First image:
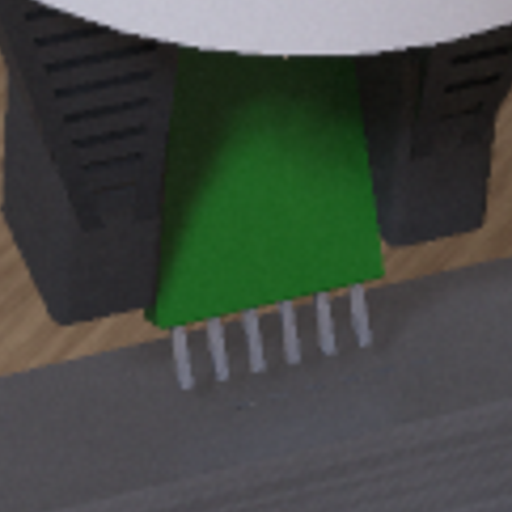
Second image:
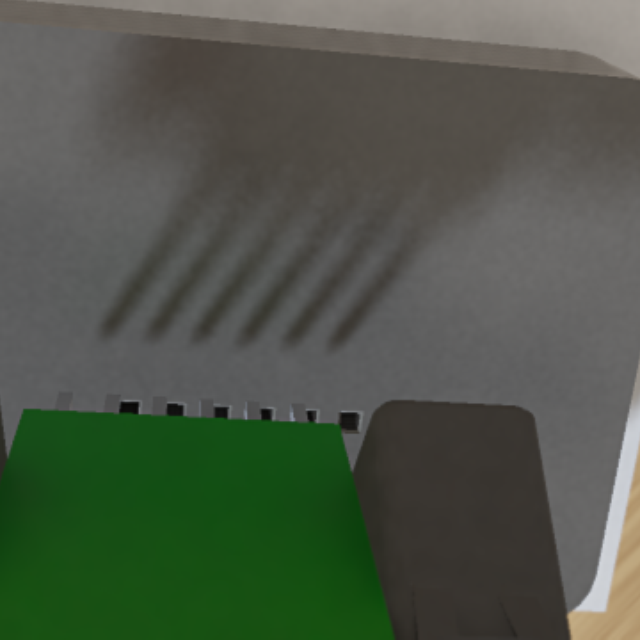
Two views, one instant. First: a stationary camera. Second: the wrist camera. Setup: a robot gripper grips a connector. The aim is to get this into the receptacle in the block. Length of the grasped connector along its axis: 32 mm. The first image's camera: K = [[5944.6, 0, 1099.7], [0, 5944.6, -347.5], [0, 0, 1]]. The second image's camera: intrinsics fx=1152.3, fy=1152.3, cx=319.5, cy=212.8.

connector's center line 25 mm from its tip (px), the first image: (237, 104)
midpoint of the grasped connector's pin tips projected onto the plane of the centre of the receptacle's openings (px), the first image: (278, 390)
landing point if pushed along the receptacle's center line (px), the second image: (183, 390)
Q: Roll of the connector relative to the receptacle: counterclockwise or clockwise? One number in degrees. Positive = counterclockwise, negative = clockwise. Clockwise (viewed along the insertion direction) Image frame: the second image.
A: 0
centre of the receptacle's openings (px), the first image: (333, 383)
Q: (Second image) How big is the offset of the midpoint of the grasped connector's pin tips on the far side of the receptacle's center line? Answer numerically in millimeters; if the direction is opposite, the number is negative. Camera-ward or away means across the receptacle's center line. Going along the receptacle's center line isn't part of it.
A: -2.5
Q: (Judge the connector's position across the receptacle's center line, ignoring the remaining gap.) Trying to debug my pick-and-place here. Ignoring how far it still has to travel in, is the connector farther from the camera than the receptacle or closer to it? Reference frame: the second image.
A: Closer
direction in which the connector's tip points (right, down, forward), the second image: [-0.10, -0.28, 0.95]
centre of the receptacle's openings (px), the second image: (240, 417)
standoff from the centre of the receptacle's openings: 2.4 mm
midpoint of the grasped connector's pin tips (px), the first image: (275, 365)
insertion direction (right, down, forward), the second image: [-0.10, -0.29, 0.95]
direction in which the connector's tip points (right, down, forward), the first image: [0.12, 0.98, 0.16]
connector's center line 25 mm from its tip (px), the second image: (177, 603)
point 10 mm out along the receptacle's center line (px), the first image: (318, 279)
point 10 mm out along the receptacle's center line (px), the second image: (245, 482)
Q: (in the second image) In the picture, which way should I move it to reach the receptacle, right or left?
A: right
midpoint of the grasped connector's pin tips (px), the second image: (183, 404)
